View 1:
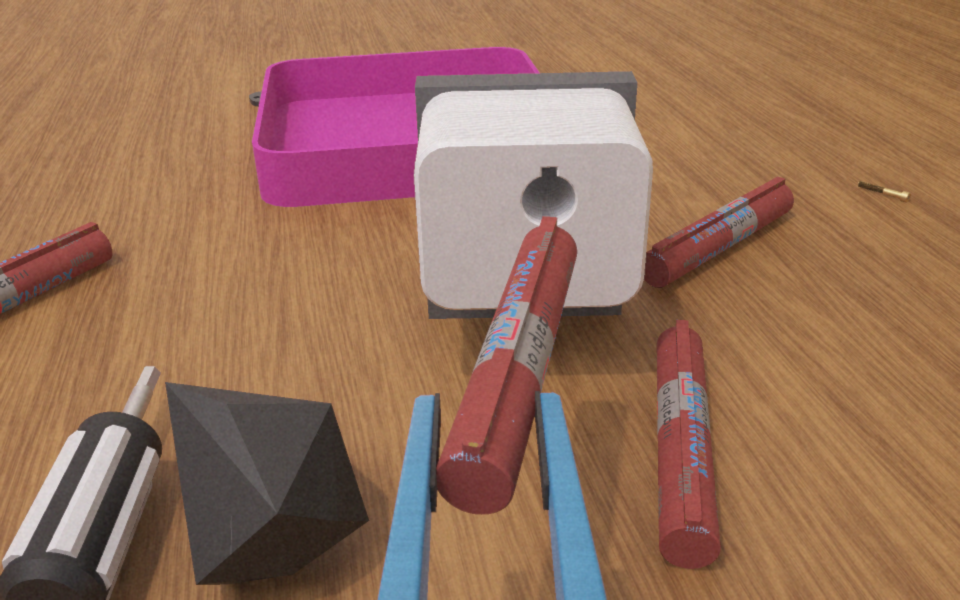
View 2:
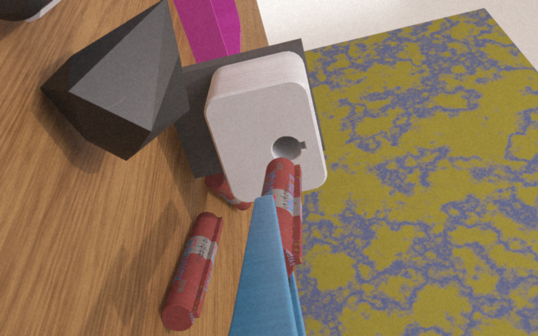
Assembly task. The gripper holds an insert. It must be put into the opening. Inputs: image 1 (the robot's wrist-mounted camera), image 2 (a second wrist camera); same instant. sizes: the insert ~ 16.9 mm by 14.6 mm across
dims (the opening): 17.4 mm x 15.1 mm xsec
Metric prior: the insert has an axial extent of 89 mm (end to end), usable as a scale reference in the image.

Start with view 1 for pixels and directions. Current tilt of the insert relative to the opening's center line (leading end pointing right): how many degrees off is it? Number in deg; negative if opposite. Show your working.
Leading end at (549, 249)
50 mm back along its center line: (514, 359)
If it were straight, that would be at (566, 359)
The difference has a component of 52.1 px left
At about 4.71 px/mm, that's 52.1 / 4.71 = 11.1 mm
Its back end leans asin(11.1 / 50) = 13° that way, so its leading end points right
Answer: 13
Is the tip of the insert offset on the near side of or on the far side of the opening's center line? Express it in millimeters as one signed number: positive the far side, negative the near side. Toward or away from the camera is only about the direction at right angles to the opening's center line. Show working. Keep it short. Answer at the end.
View 1: leading end at (549, 249), opening at (548, 200)
View 2: leading end at (281, 171), opening at (286, 149)
Let g be the gap along the axis, d the offset away from view 1's camera, and s the offset to the right in view 1
s ≈ -1.9 mm
In view 1 it looks 12.4 mm out along the axis: 0.43 g + 0.91 d + 0.01 s = 12.4
In view 2 it looks -3.3 mm across the axis (right is positive): -0.95 d + 0.32 s = -3.3
Solving: g = 22.9 mm, d = 2.8 mm
Answer: 2.8
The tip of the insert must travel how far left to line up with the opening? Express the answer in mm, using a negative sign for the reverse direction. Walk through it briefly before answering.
Leading end at (549, 249), opening at (548, 200)
Gap along the axis ≈ 23.0 mm
Pushed straight in, it lands at (543, 211)
Its miss has a component of 6.8 px left
Scale that way ≈ 3.57 px/mm
Offset = 6.8 / 3.57 = 1.9 mm
Answer: -1.9
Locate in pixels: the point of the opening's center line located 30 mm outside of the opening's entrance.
(557, 251)
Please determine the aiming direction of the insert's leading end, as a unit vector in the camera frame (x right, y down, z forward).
[0.22, -0.51, 0.83]
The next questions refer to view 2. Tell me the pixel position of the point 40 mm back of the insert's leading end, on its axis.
(277, 203)
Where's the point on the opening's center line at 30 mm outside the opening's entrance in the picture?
(288, 180)
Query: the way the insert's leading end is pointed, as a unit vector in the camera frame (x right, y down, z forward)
[0.06, -0.31, 0.95]
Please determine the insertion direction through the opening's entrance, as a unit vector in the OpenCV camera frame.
[-0.01, -0.51, 0.86]
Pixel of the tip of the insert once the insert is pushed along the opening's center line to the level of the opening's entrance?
(280, 148)
